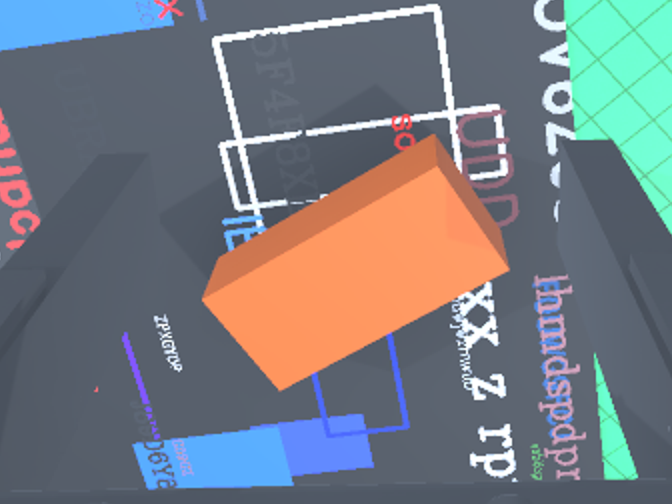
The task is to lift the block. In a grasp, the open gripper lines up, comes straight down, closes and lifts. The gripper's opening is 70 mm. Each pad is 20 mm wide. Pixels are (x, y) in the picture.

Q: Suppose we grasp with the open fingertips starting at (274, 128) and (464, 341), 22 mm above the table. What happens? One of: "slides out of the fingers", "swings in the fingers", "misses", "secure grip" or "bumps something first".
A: misses
